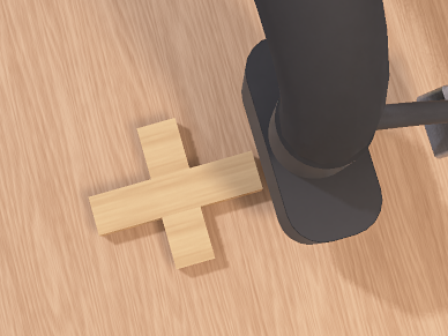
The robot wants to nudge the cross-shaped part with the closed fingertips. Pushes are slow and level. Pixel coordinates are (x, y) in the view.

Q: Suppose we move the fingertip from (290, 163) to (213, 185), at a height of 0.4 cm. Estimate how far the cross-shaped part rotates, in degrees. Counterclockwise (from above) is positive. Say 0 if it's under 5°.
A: 0
